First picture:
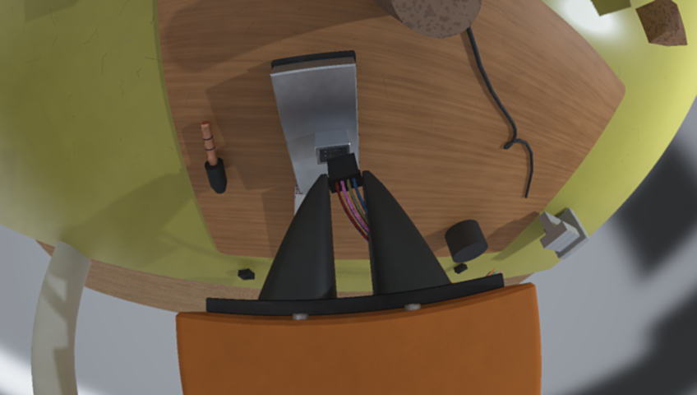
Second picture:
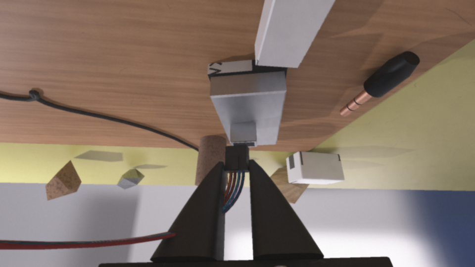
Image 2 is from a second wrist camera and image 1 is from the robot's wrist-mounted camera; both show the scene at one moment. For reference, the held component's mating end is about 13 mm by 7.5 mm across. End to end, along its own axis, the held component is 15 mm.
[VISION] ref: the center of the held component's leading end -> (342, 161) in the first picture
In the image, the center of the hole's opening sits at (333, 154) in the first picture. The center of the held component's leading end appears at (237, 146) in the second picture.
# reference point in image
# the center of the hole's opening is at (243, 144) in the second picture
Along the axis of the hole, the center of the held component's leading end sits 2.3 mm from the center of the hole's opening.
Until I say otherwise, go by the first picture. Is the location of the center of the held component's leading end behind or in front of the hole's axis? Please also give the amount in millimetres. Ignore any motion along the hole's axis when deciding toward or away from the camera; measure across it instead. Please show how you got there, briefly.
The first picture: leading end at (342, 161), hole at (333, 154)
The second picture: leading end at (237, 146), hole at (243, 144)
Let g be the gap along the axis, d the offset away from the first picture's camera, and s the offset to the right in the first picture
s ≈ 3.8 mm
In the first picture it looks 3.6 mm out along the axis: 0.62 g + 0.79 d - 0.02 s = 3.6
In the second picture it looks 1.3 mm out along the axis: 0.94 g - 0.33 d + 0.03 s = 1.3
Solving: g = 2.3 mm, d = 2.9 mm
Final answer: behind, 2.9 mm
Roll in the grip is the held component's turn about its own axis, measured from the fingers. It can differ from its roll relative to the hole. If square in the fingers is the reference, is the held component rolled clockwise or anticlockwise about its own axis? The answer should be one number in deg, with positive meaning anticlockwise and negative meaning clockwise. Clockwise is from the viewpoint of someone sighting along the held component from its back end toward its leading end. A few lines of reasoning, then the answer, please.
Across its leading end, its midline runs from (328, 164) to (355, 158)
Square in the fingers, that would run from (328, 163) to (356, 160)
So it's rolled about 9° anticlockwise
Final answer: 9
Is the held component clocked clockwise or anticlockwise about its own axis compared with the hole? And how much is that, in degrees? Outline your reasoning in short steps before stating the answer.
Across its leading end, its midline runs from (328, 164) to (355, 158)
Matched to the hole, that would run from (328, 163) to (356, 160)
So it's rolled about 9° anticlockwise
Final answer: anticlockwise, 9°
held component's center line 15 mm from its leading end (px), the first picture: (345, 183)
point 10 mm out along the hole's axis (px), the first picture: (334, 168)
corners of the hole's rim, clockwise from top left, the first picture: (318, 149), (347, 146), (347, 159), (320, 162)
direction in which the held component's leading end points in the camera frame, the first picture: [-0.11, -0.71, 0.69]
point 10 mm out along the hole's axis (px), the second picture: (244, 160)
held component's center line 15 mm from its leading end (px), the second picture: (237, 171)
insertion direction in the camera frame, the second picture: [-0.01, -0.93, 0.38]
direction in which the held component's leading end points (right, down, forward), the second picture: [0.01, -0.94, 0.34]
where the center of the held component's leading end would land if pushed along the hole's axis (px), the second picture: (237, 143)
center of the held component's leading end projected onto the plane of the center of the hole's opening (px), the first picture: (341, 158)
